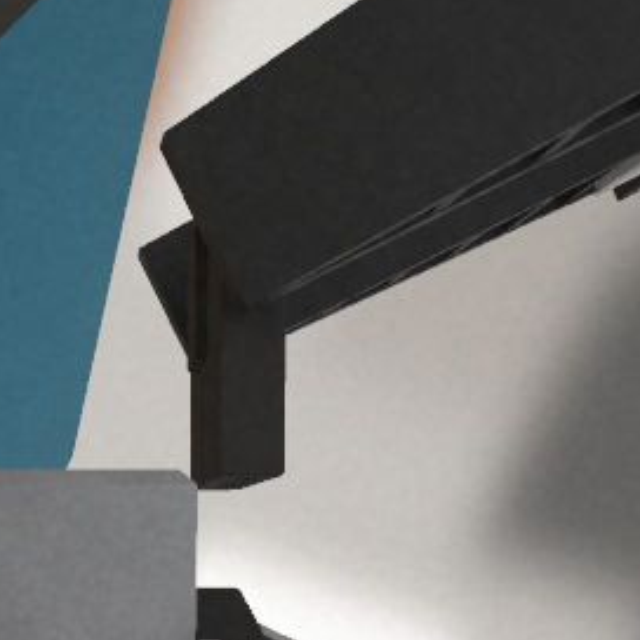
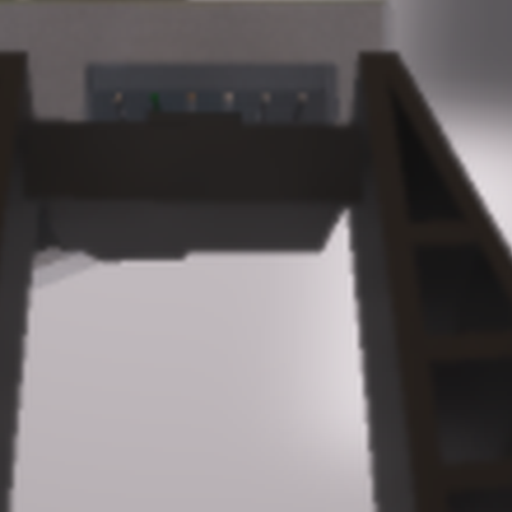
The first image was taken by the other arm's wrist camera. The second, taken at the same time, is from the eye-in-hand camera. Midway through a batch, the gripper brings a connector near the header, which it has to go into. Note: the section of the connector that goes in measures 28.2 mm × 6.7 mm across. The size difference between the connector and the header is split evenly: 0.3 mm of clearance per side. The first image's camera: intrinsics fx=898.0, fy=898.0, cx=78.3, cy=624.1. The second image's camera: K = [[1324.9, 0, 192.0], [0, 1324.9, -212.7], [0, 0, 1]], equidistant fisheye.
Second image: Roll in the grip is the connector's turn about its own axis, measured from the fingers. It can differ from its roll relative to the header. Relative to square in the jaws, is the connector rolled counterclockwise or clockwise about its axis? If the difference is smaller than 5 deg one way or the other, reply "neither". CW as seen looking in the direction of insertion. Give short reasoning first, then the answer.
Across its leading end, its midline runs from [64, 220] to [323, 225]
Square in the fingers, that would run from [64, 223] to [323, 222]
So it's rolled about 1° clockwise
Answer: neither

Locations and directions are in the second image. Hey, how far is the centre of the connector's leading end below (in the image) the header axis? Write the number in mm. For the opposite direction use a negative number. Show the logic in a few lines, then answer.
Leading end at [194, 224], header at [210, 93]
Gap along the axis ≈ 0.2 mm
Pushed straight in, it lands at [194, 224]
Its miss has a component of 131.3 px down in the image
Scale that way ≈ 8.7 px/mm
Offset = 131.3 / 8.7 = 15.1 mm
Answer: 15.1

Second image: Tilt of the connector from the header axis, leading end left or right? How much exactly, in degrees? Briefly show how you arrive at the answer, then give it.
Leading end at [194, 224]
20 mm back along its center line: [192, 186]
If it were straight, that would be at [193, 187]
The difference has a component of 0.9 px left
At about 10.58 px/mm, that's 0.9 / 10.58 = 0.1 mm
Its back end leans asin(0.1 / 20) = 0° that way
Answer: 0 deg

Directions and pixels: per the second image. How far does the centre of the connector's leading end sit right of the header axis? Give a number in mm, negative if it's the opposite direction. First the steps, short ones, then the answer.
Leading end at [194, 224], header at [210, 93]
Gap along the axis ≈ 0.2 mm
Pushed straight in, it lands at [194, 224]
Its miss has a component of 17.1 px left
Scale that way ≈ 9.04 px/mm
Offset = 17.1 / 9.04 = 1.9 mm
Answer: -1.9
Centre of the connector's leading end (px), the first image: [231, 484]
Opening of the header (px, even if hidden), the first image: [102, 487]
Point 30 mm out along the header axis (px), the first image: [102, 226]
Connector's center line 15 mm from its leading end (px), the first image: [232, 352]
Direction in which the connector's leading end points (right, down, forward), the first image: [0.01, 1.00, 0.10]
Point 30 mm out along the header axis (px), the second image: [214, 4]
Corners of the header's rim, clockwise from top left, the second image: [83, 62], [337, 61], [339, 123], [82, 124]
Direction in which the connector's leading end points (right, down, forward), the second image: [0.01, 0.49, 0.87]
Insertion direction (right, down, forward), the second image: [0.00, 0.48, 0.88]
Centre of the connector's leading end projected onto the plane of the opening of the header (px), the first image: [231, 486]
